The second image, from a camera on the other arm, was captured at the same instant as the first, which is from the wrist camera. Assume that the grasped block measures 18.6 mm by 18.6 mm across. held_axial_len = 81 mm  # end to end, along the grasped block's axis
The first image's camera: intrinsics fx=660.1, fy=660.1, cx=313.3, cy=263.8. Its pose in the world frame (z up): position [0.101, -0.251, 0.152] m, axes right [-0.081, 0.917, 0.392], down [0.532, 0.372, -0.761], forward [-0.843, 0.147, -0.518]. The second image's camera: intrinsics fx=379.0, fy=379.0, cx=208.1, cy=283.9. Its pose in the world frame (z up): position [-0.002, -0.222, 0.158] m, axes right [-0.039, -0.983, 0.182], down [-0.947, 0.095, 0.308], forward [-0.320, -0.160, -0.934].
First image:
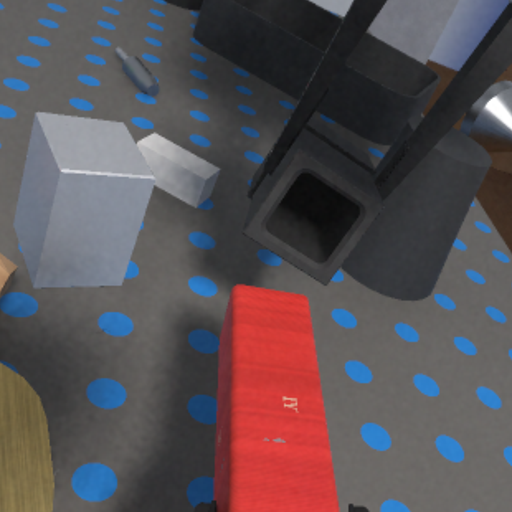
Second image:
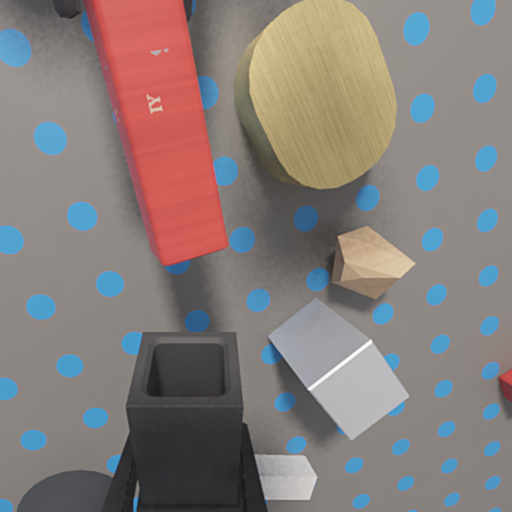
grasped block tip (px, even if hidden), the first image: [263, 319]
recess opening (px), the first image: [313, 220]
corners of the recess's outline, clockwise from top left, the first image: [303, 169], [364, 210], [322, 268], [261, 229]
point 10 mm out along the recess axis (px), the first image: [313, 231]
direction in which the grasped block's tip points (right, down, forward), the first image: [-0.09, -0.55, 0.83]
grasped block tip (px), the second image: [188, 249]
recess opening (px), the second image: [187, 364]
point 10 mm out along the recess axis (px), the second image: [186, 334]
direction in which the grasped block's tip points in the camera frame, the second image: [0.20, 0.90, 0.39]
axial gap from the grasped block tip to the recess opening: 22.4 mm
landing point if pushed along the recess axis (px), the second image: [190, 313]
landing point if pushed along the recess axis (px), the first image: [267, 284]
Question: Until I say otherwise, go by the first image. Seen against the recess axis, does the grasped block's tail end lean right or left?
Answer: right
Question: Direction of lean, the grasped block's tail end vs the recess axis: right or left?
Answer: right
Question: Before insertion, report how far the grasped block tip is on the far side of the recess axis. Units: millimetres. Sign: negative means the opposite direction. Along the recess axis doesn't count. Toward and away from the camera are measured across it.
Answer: 19.1
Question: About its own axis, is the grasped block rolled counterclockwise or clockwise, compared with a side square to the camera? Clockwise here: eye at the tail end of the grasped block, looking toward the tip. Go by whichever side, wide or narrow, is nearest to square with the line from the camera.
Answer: clockwise
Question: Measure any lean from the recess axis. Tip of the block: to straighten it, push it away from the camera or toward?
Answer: Away
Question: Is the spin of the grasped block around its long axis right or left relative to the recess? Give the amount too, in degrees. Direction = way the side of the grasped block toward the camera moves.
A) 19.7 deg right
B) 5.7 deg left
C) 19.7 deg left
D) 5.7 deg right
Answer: C
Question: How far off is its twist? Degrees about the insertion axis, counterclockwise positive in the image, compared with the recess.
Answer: +19.7
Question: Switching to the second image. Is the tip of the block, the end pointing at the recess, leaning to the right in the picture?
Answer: Yes
